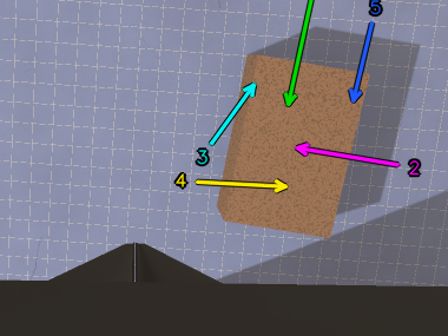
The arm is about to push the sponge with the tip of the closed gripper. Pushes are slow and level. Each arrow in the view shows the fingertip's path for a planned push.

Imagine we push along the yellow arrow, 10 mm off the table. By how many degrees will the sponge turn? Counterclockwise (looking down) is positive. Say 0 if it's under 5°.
36
